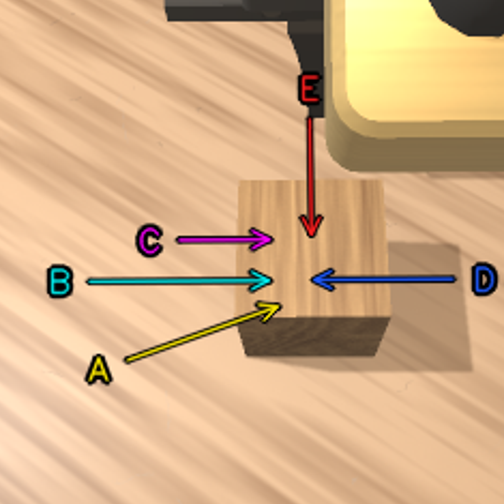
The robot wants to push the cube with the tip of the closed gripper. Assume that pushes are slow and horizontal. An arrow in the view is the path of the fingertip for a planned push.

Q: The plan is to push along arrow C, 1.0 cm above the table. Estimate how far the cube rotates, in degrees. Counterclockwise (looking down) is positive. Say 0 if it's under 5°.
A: -15

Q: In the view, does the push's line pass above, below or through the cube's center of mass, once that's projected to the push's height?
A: Above it

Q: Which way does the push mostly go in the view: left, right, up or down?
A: right

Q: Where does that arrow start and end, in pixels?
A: From (179, 240) to (269, 239)
